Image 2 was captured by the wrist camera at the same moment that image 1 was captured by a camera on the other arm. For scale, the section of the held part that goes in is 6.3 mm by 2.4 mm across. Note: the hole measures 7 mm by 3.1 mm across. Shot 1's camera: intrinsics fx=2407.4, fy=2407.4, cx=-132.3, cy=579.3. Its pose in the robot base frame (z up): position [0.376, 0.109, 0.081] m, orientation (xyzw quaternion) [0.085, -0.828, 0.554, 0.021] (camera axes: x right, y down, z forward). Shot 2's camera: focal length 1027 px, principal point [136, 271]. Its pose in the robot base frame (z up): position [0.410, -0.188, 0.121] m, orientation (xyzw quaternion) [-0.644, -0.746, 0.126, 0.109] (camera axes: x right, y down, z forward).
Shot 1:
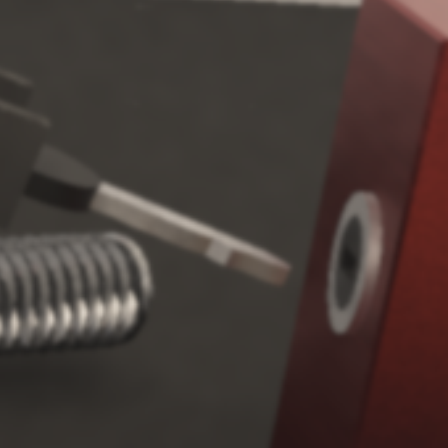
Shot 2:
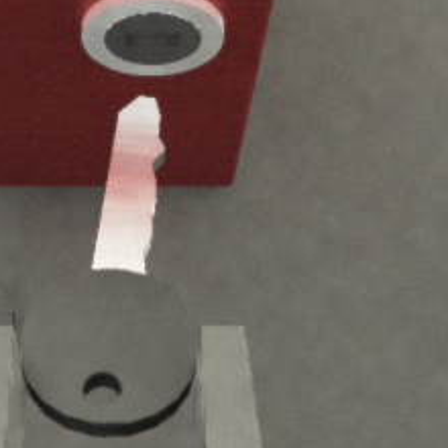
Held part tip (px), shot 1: [285, 275]
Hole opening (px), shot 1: [348, 262]
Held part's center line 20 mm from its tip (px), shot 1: [141, 214]
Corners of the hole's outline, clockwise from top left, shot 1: [345, 243], [357, 258], [351, 282], [340, 267]
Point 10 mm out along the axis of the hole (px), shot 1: [271, 253]
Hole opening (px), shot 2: [152, 39]
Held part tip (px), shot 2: [147, 104]
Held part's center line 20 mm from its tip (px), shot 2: [127, 231]
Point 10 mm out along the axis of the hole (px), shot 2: [153, 110]
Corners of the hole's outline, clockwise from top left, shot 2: [124, 32], [181, 32], [180, 46], [125, 46]
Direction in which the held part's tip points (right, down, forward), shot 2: [0.12, -0.82, 0.55]
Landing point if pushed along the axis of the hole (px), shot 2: [146, 51]
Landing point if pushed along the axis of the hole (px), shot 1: [342, 282]
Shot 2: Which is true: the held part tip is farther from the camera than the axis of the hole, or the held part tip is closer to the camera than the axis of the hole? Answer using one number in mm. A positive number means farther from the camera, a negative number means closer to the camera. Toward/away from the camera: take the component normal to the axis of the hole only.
3
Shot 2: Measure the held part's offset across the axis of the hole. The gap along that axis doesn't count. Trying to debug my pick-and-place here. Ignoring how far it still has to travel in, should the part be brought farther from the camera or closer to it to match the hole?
Closer
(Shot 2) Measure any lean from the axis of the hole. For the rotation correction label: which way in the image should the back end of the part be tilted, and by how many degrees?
Right, 6.5°
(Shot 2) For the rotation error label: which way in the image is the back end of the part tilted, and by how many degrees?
Left, 6.5°
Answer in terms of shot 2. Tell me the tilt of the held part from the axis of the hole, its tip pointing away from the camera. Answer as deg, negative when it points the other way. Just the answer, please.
14.8
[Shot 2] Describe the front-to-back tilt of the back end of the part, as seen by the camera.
Leaning toward the camera
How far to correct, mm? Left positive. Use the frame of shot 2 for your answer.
-1 mm
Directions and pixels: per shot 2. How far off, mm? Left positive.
1 mm
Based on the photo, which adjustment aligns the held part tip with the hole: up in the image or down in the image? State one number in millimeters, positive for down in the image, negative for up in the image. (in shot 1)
-3
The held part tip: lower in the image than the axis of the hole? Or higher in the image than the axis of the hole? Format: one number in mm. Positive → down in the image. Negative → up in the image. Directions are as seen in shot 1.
3
